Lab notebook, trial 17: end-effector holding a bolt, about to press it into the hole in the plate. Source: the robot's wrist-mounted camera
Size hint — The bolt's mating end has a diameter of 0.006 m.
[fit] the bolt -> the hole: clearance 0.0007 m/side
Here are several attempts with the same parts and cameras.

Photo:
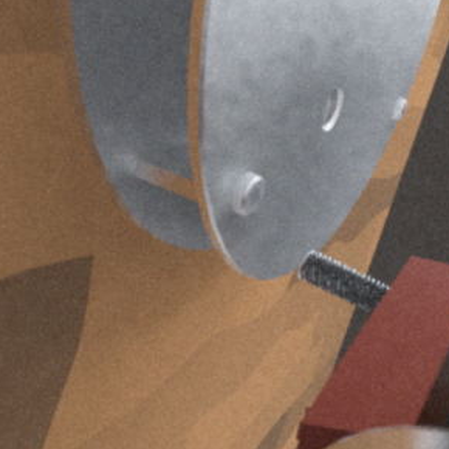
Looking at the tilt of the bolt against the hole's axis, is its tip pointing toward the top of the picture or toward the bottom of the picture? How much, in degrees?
3 degrees up
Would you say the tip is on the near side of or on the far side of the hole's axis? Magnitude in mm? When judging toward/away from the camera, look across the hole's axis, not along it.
10.5 mm to the near side
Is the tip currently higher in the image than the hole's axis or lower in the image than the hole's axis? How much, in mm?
28.1 mm lower

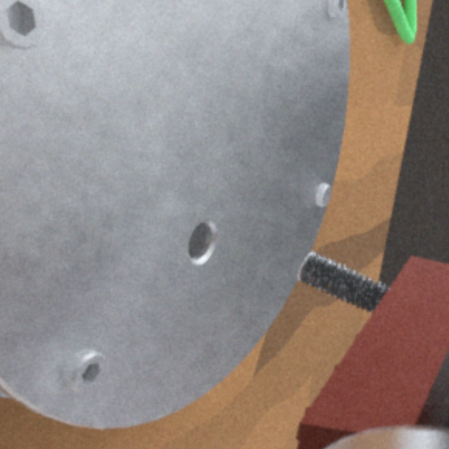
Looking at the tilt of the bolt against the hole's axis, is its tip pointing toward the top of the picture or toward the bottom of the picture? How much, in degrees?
9 degrees up
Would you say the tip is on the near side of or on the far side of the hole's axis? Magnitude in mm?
5.4 mm to the near side
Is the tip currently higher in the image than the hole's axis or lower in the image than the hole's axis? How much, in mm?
1.2 mm higher

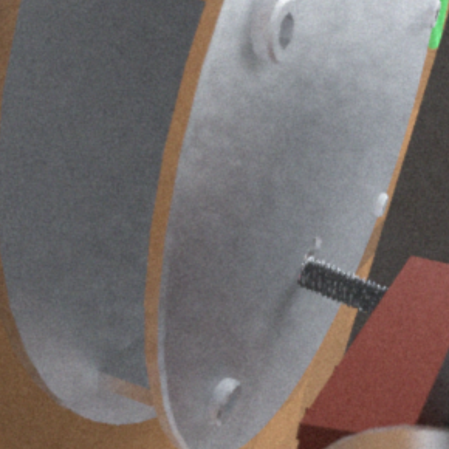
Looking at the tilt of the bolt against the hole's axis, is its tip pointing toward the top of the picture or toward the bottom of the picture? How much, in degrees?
3 degrees up
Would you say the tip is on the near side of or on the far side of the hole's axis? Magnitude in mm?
2.6 mm to the near side
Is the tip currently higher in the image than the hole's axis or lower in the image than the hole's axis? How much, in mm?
2.5 mm lower

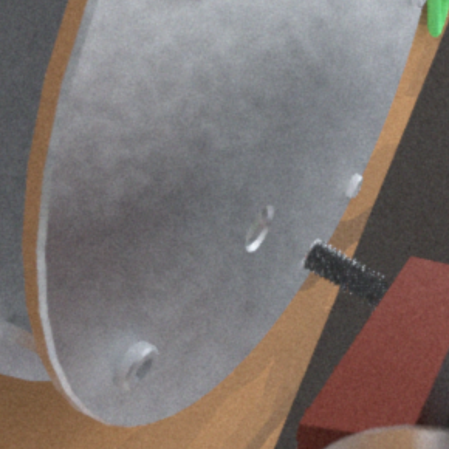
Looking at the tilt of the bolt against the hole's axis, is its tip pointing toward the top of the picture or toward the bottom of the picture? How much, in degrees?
5 degrees up
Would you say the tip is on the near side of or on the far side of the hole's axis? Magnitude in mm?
0.0 mm
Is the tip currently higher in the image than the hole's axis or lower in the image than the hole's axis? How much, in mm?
0.0 mm

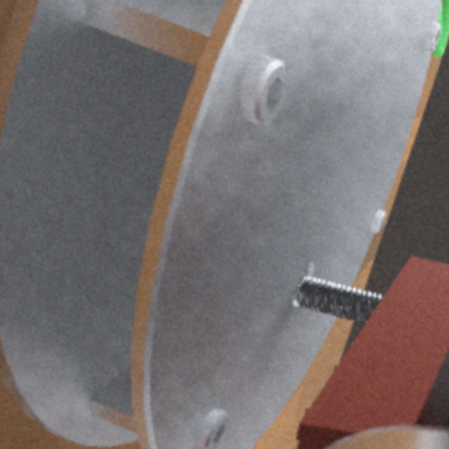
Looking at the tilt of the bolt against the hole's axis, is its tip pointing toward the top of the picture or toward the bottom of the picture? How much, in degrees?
6 degrees down
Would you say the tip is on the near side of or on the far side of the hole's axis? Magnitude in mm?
1.2 mm to the near side
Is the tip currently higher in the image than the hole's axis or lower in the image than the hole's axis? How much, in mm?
1.2 mm lower

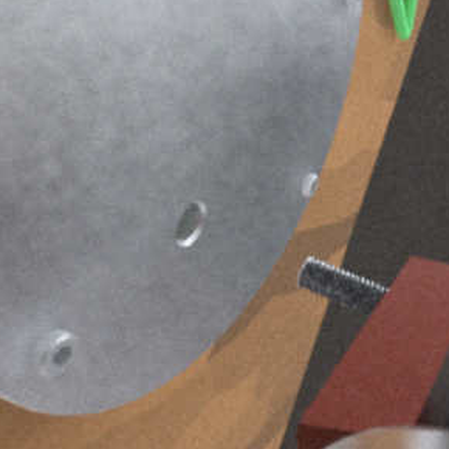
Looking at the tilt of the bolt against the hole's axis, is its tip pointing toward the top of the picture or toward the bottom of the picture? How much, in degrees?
0 degrees
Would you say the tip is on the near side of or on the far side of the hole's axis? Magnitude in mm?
0.0 mm
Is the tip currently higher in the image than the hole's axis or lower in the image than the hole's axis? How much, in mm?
0.0 mm

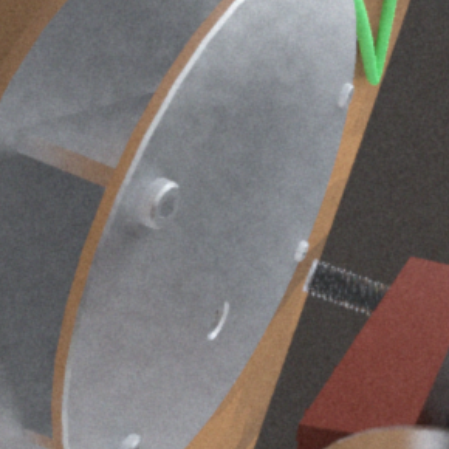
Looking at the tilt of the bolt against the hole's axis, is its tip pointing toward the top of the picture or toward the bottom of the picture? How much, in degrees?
3 degrees down
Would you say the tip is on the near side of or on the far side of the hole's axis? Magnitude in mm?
29.9 mm to the near side
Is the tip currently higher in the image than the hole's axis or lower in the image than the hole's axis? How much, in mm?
13.9 mm higher

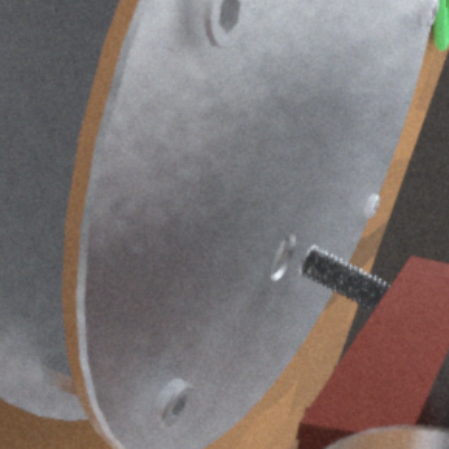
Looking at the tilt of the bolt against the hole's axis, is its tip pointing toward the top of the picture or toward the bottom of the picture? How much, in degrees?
5 degrees up
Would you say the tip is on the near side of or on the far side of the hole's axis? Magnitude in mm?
1.4 mm to the far side
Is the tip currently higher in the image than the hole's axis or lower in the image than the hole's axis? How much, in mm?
1.3 mm higher
